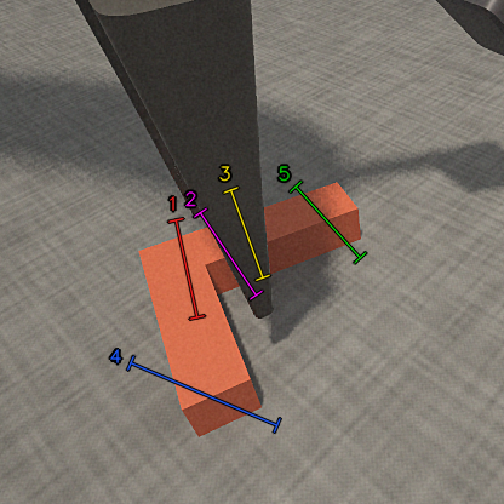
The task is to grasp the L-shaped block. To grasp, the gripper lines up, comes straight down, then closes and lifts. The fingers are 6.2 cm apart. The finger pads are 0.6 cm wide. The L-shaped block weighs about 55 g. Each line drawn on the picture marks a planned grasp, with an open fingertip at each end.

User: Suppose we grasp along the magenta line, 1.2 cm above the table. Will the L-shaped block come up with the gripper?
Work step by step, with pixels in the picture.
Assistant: Open fingertips: (200, 212) and (256, 295)
Way in: clear.
The fingers overlap it by 0.7 cm from their tips.
Width at the pads: 2.2 cm
Once gripped, the pads press on it about 5° from head-on.
Weight: about 55 g
Center of mass: (237, 279), 1.5 cm horizontally from the middle of where it's gripped
The pads can hold that.
Answer: Yes
